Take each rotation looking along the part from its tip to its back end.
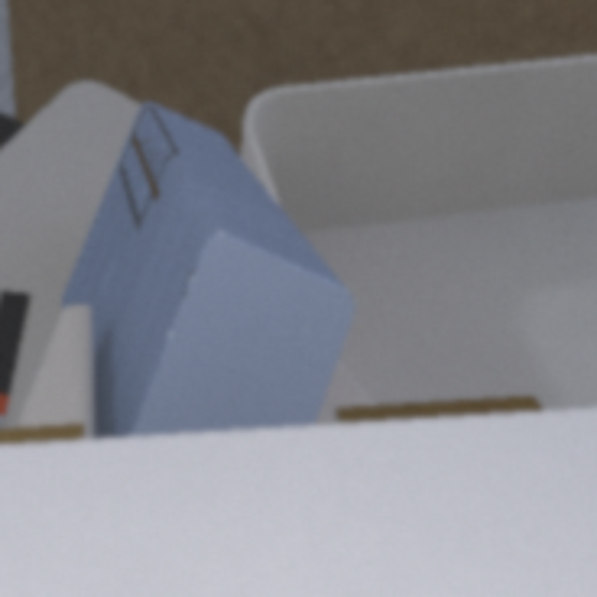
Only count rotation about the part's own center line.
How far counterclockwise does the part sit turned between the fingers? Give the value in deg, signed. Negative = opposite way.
+26.8
